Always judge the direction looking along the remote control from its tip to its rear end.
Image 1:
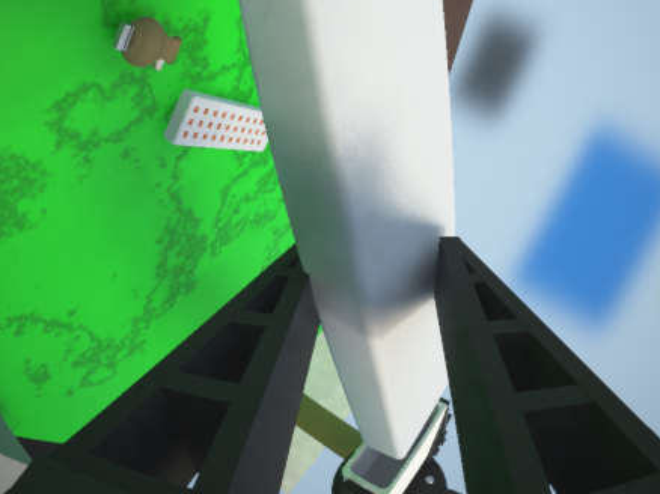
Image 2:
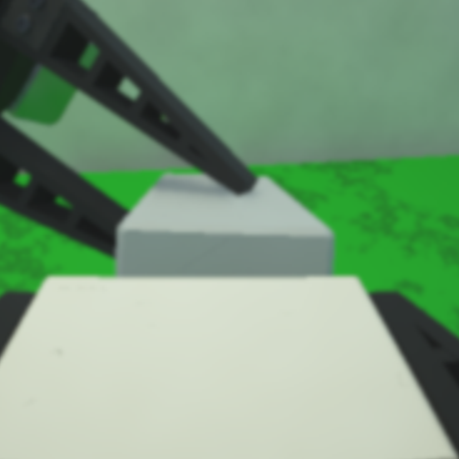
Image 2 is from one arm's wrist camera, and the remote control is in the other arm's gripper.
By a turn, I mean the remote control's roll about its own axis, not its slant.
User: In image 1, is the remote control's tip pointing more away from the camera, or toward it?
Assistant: away
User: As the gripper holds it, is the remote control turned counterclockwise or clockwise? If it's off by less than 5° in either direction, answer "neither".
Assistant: counterclockwise
